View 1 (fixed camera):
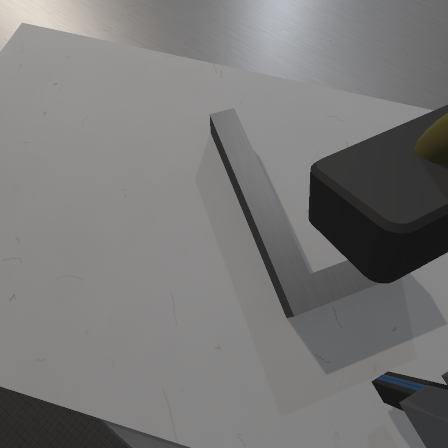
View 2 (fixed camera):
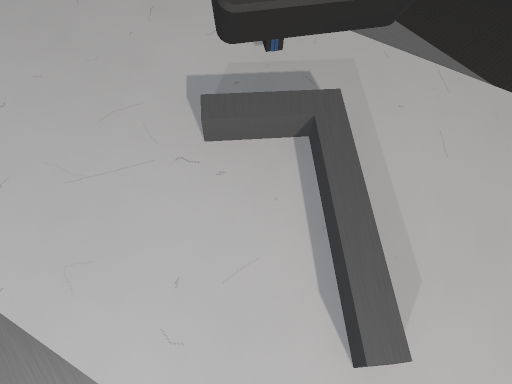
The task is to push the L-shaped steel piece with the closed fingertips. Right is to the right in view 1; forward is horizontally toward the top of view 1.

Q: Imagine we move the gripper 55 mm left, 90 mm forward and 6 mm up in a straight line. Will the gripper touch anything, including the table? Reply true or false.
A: true
